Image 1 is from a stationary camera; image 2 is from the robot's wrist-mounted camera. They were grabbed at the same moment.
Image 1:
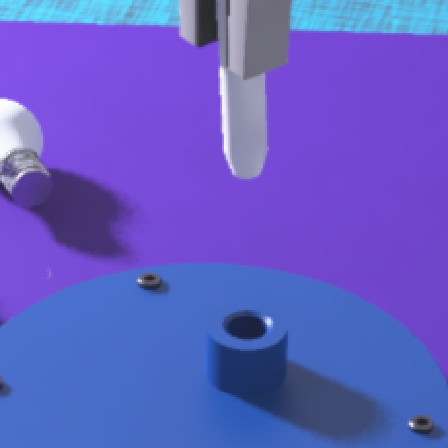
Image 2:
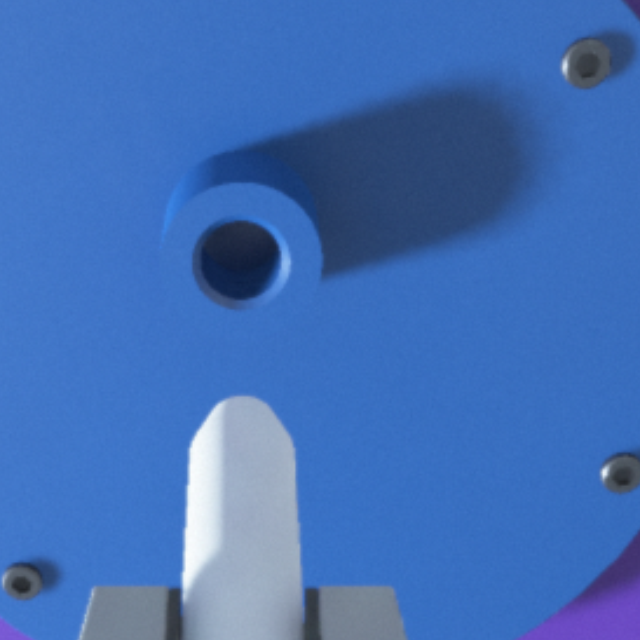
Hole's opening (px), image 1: (247, 324)
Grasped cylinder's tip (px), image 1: (246, 170)
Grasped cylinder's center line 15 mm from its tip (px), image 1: (244, 114)
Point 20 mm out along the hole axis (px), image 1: (248, 254)
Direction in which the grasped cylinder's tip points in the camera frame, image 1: [0.03, 0.75, 0.66]
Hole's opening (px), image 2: (240, 263)
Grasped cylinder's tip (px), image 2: (242, 426)
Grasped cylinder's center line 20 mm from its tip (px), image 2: (242, 540)
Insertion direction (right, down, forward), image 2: [0.02, -0.52, 0.85]
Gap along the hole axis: 43.3 mm
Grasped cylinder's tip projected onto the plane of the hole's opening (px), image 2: (243, 272)
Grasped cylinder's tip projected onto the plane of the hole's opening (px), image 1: (244, 327)

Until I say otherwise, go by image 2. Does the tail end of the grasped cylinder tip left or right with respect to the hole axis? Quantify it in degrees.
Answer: 0.2 degrees right

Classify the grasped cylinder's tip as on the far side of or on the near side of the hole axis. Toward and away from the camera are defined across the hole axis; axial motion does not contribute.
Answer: Far side

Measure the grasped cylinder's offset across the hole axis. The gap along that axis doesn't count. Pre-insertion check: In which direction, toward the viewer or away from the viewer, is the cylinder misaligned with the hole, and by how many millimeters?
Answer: Away from the viewer, 1.1 mm

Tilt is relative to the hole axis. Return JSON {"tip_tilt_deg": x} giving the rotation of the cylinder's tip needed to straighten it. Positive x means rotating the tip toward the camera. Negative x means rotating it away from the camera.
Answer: {"tip_tilt_deg": -3.8}

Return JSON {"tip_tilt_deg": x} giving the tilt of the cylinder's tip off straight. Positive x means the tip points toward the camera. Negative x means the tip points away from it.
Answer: {"tip_tilt_deg": 3.8}
